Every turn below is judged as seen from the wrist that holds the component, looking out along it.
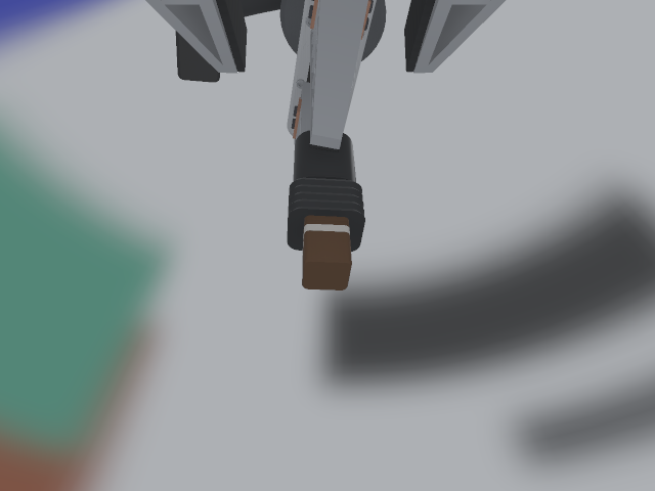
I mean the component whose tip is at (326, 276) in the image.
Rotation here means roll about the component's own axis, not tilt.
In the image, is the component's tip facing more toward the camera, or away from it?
toward
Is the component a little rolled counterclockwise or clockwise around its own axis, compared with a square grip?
clockwise
